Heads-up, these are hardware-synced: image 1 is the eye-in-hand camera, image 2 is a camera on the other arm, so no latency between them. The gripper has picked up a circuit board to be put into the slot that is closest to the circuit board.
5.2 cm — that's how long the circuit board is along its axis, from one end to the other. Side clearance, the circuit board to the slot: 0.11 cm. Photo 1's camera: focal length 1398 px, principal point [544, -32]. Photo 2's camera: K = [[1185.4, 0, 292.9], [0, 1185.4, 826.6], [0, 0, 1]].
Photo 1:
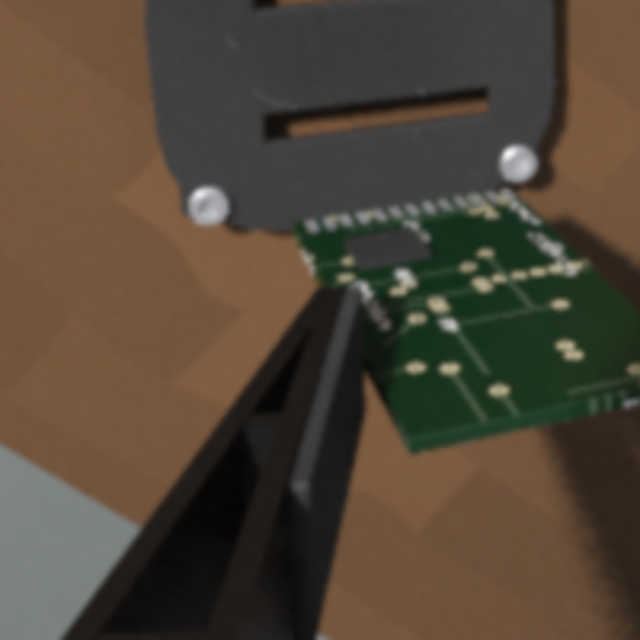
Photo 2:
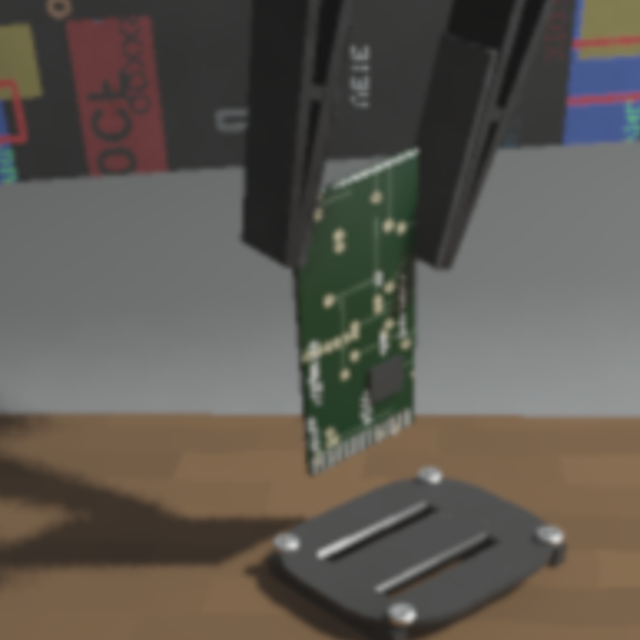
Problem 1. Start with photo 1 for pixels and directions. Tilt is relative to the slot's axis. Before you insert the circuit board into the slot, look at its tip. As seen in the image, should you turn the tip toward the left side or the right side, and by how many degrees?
The right side, 7 degrees
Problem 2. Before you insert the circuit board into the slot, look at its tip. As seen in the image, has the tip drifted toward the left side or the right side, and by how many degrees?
The left side, 7 degrees
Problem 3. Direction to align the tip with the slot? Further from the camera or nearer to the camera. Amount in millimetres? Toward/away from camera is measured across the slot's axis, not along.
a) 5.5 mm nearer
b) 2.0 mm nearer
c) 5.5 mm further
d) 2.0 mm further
a
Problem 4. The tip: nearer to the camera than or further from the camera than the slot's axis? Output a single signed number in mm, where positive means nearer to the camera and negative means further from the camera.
-5.5
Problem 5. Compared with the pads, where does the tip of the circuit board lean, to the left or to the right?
Left
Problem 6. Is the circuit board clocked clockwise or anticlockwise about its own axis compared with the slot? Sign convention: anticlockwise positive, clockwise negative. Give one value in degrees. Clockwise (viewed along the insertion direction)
-1
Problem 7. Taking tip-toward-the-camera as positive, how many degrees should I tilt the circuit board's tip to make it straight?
3 degrees
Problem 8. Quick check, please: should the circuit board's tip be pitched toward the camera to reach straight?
Yes
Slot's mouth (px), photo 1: [380, 116]
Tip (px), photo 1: [404, 210]
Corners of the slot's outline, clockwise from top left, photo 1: [265, 116], [489, 89], [490, 115], [267, 144]
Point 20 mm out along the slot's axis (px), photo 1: [407, 179]
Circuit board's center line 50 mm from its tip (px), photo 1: [552, 401]
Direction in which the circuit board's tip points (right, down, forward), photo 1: [-0.35, -0.17, 0.92]
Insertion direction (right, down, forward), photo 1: [-0.27, -0.27, 0.93]
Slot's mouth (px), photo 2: [380, 531]
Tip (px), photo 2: [361, 448]
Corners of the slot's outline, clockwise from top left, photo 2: [320, 554], [425, 503], [437, 510], [332, 561]
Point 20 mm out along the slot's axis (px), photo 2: [380, 441]
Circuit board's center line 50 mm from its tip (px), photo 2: [354, 190]
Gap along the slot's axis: 16.4 mm
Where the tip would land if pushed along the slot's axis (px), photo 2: [362, 521]
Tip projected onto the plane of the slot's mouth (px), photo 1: [382, 157]
